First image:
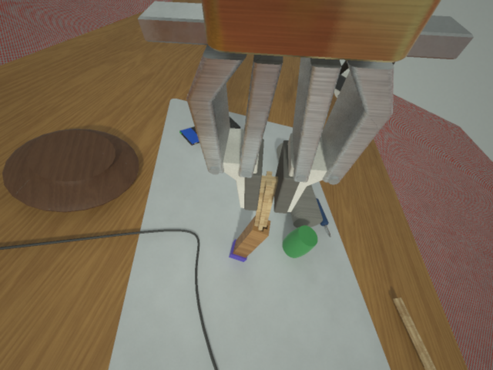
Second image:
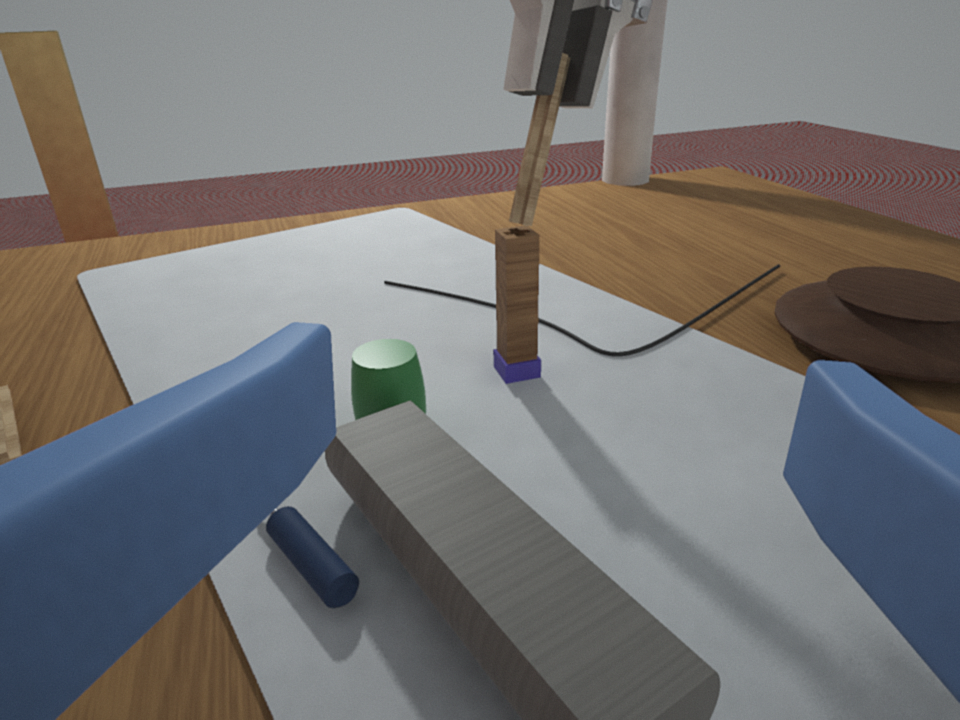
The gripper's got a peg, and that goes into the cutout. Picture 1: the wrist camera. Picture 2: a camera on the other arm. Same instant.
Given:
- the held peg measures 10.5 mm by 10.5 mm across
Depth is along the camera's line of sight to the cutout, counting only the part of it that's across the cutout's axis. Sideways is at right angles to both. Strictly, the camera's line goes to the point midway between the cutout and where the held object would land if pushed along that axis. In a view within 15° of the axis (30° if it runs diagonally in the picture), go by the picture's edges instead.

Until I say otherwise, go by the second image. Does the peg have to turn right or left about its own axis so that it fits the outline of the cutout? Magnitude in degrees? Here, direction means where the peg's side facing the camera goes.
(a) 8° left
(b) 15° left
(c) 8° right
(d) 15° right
a

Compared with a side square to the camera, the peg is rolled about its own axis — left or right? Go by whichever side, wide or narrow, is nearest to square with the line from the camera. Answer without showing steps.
Right

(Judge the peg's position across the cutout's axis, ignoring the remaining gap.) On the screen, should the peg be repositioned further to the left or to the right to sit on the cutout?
It should be repositioned further to the left.

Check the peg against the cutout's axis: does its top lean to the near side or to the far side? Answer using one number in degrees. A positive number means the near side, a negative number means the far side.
-14

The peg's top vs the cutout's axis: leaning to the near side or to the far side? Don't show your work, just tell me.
Far side
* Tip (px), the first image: (260, 224)
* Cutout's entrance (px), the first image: (261, 225)
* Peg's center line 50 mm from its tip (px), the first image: (265, 196)
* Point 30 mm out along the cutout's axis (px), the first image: (276, 209)
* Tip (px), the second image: (520, 223)
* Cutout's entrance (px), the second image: (516, 232)
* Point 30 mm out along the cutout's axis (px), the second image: (516, 164)
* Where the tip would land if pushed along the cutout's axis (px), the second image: (520, 230)
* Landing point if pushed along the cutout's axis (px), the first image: (259, 226)

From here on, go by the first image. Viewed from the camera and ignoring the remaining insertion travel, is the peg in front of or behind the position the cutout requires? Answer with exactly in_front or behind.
in_front

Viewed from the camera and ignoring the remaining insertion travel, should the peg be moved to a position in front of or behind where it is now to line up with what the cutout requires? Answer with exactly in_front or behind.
behind
